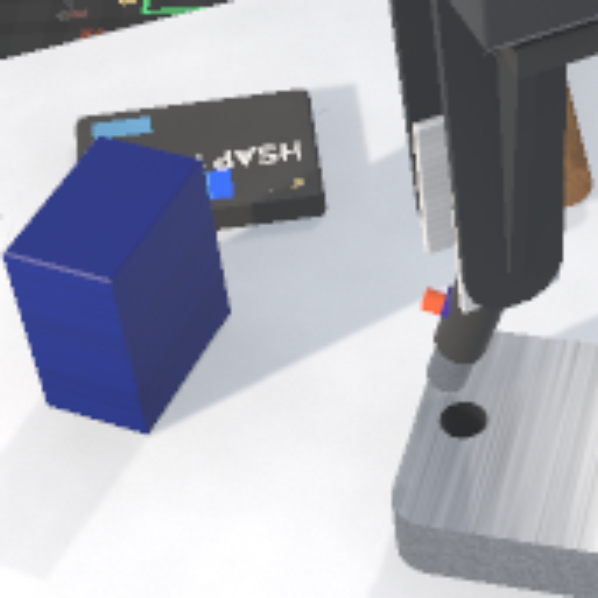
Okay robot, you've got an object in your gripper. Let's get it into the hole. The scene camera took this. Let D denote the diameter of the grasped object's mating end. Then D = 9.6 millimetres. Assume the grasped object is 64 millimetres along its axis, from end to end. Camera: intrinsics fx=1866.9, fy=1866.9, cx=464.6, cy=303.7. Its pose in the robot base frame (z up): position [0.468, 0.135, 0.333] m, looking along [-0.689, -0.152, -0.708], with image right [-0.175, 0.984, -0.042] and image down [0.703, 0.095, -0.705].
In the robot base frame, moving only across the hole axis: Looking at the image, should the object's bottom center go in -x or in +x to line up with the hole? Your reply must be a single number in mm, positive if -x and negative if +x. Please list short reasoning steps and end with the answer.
Move right ≈ 3.1 mm, along [-0.23, 0.97, 0.00]
Move away from the camera ≈ -8.6 mm, along [-0.97, -0.23, 0.00]
x: 3.1 × -0.23 + -8.6 × -0.97 = 7.6 mm
Final answer: -7.6

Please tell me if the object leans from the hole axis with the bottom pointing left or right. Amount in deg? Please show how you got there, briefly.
Bottom at x=446, y=374
20 mm back along its center line: x=466, y=328
If it were straight, that would be at x=442, y=312
The difference has a component of 22.6 px right
At about 4.58 px/mm, that's 22.6 / 4.58 = 4.9 mm
Its upper end leans asin(4.9 / 20) = 14° that way, so its bottom points left
Final answer: left, 14°

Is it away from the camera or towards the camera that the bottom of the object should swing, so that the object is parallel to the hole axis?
towards

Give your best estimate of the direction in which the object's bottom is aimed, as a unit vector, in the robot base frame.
[-0.14, -0.29, -0.95]

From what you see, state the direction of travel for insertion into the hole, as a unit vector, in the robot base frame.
[0.00, 0.00, -1.00]

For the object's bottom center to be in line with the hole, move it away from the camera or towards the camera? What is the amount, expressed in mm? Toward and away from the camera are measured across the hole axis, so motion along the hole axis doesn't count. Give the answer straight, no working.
towards, 8.6 mm

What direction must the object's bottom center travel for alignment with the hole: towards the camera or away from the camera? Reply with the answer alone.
towards

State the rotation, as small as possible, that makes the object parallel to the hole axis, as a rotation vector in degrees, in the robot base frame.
[17, -8, 0]
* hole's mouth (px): x=463, y=419
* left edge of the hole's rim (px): x=439, y=421
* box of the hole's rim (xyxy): [439, 401, 487, 438]
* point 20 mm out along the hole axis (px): x=459, y=359
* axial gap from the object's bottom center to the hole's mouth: 6.0 mm
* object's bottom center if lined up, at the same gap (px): x=462, y=402
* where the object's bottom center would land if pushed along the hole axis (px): x=448, y=392
